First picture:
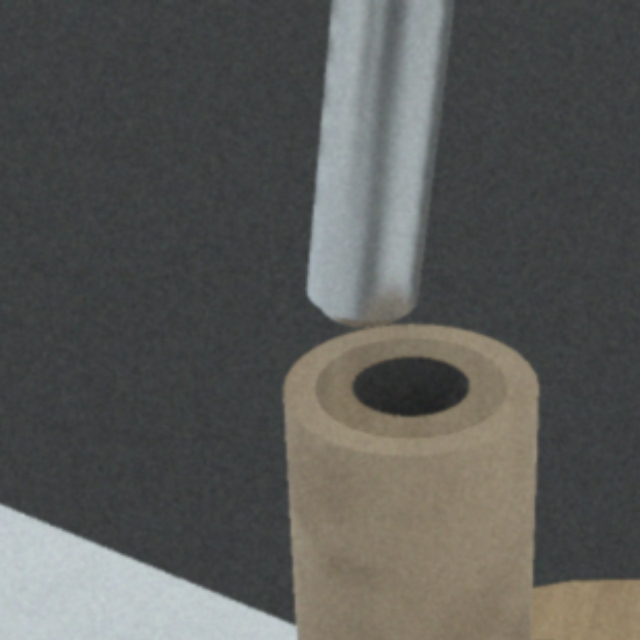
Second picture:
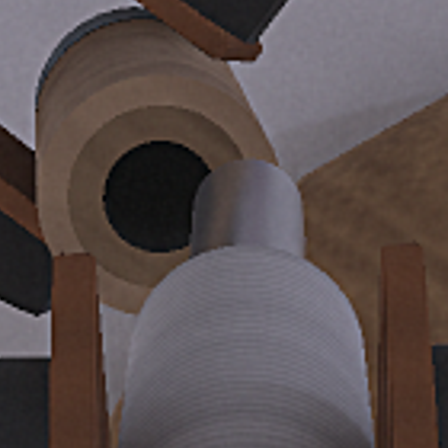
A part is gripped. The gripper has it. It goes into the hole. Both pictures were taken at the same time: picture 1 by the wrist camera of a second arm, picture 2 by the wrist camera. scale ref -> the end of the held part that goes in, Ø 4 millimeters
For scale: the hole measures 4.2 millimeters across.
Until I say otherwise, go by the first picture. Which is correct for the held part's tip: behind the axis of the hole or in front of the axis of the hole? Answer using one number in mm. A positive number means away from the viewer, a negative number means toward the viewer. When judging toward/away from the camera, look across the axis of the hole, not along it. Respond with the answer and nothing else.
+2.6
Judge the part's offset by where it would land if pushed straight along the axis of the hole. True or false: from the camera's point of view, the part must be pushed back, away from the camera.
False
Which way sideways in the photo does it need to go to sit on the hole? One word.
right
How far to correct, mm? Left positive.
-1.7 mm
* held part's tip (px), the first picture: [361, 308]
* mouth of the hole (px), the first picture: [411, 386]
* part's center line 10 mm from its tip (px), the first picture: [388, 42]
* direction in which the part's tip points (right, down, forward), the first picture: [-0.10, 0.80, 0.59]
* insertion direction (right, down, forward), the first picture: [0.01, 0.80, 0.60]
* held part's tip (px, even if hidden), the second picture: [248, 207]
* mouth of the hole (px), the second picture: [160, 196]
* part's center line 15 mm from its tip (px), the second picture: [247, 329]
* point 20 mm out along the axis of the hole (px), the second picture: [187, 302]
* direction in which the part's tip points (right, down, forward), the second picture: [0.01, -0.24, 0.97]
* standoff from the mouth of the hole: 1.8 mm
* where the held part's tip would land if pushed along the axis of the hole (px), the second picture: [244, 200]
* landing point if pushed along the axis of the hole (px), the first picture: [362, 351]
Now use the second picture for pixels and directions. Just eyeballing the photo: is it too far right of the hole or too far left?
It's too far right.
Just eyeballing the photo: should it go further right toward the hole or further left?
It should go further left.
